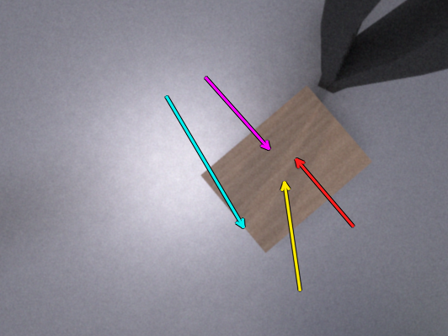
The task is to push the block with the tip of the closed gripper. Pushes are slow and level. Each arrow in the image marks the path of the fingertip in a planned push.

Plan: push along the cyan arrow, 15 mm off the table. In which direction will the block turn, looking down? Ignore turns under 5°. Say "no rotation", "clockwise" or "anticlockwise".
anticlockwise
